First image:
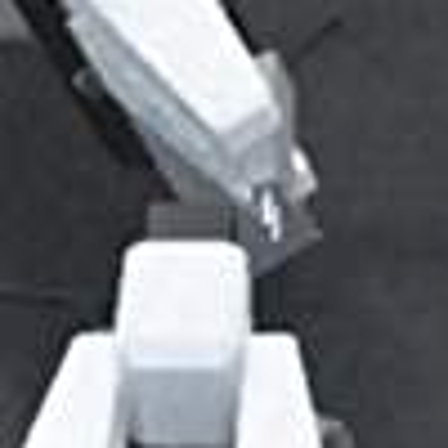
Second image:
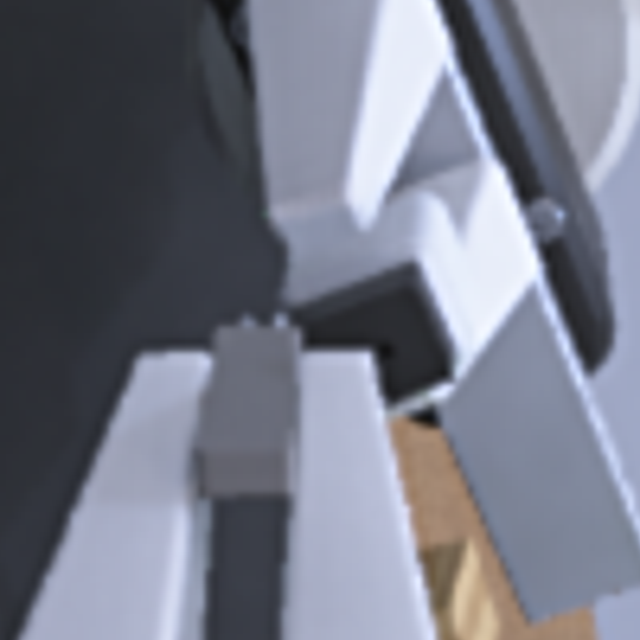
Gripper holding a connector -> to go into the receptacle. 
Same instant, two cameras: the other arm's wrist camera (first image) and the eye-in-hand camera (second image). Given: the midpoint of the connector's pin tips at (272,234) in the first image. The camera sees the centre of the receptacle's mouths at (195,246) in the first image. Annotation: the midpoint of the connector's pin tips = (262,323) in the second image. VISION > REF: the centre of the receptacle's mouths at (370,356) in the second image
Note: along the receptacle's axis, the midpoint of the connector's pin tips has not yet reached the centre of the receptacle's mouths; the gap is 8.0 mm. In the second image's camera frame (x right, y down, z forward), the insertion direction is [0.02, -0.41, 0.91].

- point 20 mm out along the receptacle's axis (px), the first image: (206,135)
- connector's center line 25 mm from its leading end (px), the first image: (270,96)
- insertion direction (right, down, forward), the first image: [0.00, 0.73, -0.68]
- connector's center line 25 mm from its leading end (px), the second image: (248,445)
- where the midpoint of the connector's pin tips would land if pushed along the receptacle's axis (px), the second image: (273,291)
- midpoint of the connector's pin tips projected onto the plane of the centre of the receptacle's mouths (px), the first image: (270,281)
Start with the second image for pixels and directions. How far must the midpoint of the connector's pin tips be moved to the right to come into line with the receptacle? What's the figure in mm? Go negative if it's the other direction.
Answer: 8.9
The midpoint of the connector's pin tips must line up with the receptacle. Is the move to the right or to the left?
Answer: right
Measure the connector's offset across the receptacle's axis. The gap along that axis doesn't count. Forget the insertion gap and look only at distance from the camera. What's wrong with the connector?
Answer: Too close to the camera.
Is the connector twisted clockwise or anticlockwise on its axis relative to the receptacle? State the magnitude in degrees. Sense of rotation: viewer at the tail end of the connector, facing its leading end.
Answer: Can't tell exactly from this view: somewhere between 52° clockwise and 16° clockwise. A closer look or another angle would help.
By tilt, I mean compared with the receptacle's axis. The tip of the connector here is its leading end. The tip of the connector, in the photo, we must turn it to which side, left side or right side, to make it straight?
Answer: right
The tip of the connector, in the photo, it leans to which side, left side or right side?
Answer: left
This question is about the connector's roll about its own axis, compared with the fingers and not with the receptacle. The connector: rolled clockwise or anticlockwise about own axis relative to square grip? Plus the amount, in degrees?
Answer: Can't tell exactly from this view: probably between 17° clockwise and 20° anticlockwise. A closer look or another angle would help.
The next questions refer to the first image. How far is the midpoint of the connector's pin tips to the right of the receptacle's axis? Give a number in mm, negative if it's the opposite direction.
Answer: 8.4
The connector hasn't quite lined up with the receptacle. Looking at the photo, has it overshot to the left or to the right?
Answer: It has overshot to the right.
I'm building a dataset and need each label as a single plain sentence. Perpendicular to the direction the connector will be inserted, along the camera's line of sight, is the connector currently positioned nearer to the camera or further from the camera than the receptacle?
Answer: It is positioned further from the camera.
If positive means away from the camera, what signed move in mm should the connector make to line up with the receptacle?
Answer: -4.3 mm
